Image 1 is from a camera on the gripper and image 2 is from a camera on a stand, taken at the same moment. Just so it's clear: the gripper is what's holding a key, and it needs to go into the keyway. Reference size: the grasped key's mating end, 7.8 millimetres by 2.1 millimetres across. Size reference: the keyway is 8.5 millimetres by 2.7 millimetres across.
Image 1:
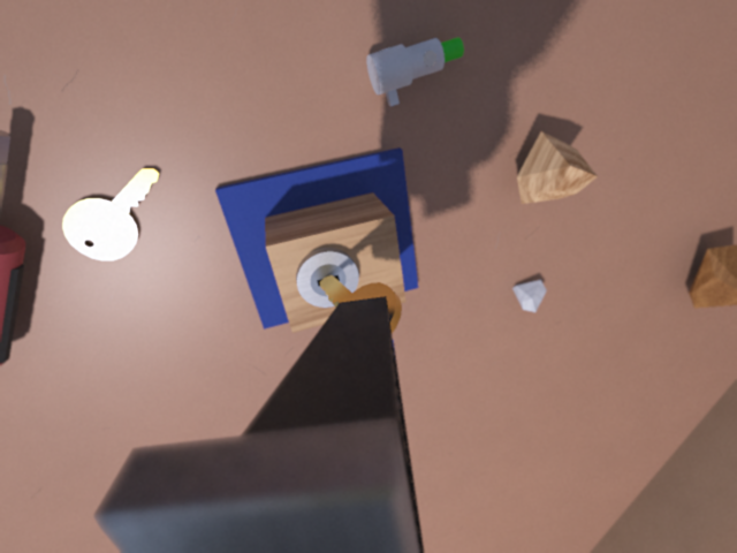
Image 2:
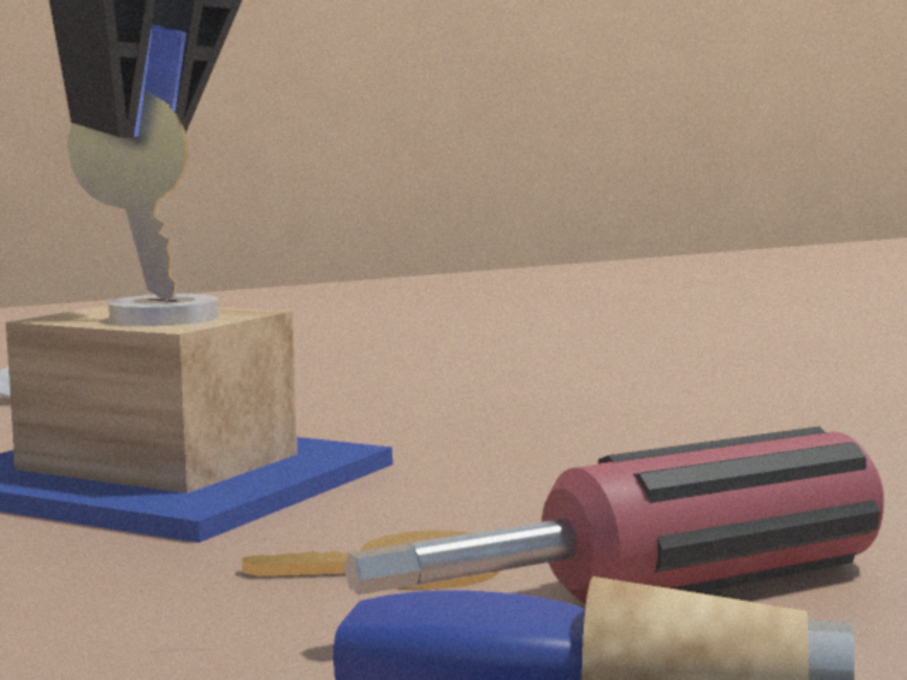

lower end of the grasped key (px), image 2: (169,298)
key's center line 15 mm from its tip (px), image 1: (339,296)
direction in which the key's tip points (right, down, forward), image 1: [-0.46, -0.33, 0.82]
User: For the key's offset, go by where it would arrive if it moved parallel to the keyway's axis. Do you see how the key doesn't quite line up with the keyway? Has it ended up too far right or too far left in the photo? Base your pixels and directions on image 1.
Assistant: It's ended up too far left.
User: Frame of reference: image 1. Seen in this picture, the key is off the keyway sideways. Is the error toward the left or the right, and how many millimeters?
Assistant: Toward the left, 1.9 mm
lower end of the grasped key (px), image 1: (323,281)
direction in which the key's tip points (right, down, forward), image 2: [0.25, 0.97, 0.05]
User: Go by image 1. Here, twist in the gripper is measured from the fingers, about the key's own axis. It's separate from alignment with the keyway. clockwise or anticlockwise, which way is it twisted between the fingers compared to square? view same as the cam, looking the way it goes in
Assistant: anticlockwise
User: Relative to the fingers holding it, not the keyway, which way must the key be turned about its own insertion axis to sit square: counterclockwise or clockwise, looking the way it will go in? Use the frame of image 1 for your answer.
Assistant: Clockwise
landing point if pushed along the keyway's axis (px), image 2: (169,300)
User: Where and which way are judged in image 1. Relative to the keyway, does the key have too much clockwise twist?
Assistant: No.
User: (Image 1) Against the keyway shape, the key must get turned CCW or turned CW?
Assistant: CW
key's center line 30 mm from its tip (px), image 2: (132,165)
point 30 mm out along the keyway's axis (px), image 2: (157,162)
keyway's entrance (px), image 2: (163,300)
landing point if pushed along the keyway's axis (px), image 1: (323,281)
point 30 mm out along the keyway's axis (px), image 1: (342,323)
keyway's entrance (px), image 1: (328,280)
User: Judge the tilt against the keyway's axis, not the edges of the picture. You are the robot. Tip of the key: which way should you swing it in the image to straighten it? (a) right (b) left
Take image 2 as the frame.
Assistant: b
